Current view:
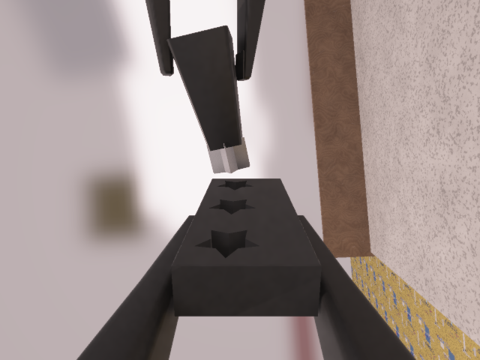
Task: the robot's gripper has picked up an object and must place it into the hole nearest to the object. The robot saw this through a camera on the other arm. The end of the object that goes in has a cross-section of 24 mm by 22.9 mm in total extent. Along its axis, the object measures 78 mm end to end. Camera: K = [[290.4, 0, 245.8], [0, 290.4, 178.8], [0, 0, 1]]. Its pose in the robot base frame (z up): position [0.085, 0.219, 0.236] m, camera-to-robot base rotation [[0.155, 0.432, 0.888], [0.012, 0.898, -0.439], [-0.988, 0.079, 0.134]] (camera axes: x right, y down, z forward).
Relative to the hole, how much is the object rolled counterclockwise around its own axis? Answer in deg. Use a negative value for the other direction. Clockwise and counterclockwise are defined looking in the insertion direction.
-2

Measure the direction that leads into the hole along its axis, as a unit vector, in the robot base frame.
[0.64, 0.76, 0.11]

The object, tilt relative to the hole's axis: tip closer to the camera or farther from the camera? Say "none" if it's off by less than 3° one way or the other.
none

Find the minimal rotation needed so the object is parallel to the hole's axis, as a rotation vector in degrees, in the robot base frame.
[9, -8, 3]

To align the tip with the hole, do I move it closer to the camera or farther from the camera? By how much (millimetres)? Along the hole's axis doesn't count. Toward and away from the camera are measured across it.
Can't tell exactly from this view: probably between 4.0 mm closer and 7.0 mm farther. I'd look again from closer, or from another side.

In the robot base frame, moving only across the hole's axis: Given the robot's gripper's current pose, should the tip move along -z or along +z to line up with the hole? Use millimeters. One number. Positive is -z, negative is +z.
1.7

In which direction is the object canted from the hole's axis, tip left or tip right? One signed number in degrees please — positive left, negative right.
-12
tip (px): (232, 169)
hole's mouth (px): (235, 184)
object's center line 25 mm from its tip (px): (223, 130)
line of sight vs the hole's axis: 75°
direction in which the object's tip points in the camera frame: [0.21, 0.94, 0.27]

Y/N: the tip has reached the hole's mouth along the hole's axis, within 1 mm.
no
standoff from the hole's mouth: 10.8 mm
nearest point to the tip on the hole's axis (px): (235, 168)
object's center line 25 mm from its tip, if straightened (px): (231, 129)
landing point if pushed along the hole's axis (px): (232, 185)
